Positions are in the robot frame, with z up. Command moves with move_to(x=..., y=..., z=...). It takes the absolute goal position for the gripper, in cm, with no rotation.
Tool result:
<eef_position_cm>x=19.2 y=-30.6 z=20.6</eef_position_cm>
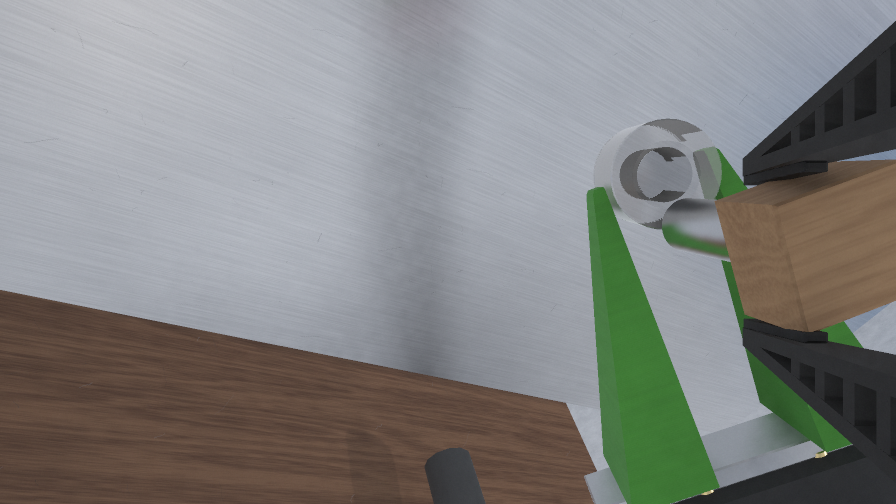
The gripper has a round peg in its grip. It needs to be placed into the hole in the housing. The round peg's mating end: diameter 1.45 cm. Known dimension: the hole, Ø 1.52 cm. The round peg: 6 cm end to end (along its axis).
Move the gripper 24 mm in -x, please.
move_to(x=16.8, y=-30.6, z=20.6)
